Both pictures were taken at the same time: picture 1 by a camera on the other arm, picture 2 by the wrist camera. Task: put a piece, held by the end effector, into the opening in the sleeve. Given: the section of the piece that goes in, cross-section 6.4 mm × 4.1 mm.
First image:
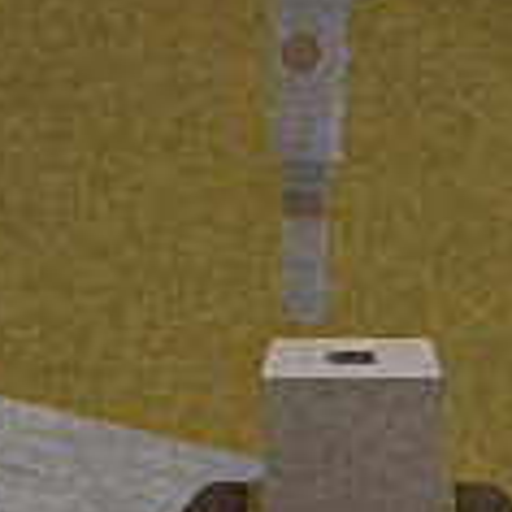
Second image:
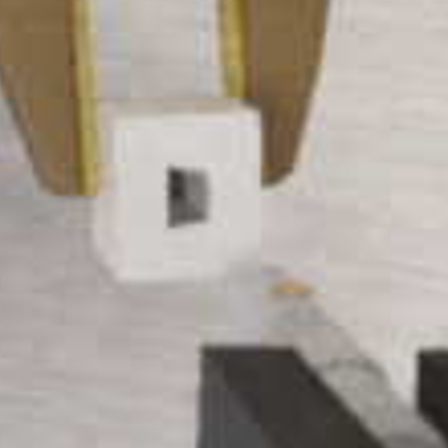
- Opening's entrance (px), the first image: (351, 356)
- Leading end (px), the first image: (302, 314)
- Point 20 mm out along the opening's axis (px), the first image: (351, 154)
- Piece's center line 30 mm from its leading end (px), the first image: (308, 27)
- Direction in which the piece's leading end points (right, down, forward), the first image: [-0.03, 0.98, 0.20]
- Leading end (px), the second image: (240, 290)
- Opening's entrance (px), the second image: (188, 197)
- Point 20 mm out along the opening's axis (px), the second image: (222, 227)
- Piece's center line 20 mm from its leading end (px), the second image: (274, 334)
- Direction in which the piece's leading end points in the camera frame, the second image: [0.06, -0.14, 0.99]
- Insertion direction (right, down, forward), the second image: [0.03, -0.12, 0.99]
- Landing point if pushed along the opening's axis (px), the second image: (236, 286)
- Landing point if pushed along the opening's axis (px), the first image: (302, 336)

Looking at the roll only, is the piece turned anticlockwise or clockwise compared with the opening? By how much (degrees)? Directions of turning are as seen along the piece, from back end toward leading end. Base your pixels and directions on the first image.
Clockwise, 3°

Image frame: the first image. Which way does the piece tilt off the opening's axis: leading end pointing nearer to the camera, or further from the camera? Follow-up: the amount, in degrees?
Nearer, 1°

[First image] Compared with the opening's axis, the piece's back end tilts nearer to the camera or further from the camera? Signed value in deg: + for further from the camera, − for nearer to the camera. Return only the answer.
1

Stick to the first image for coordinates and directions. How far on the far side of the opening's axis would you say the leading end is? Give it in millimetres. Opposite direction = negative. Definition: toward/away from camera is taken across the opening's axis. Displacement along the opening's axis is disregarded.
10.9

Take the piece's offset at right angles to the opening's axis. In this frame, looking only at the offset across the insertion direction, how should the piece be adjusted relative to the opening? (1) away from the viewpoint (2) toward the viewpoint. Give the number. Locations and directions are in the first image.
2
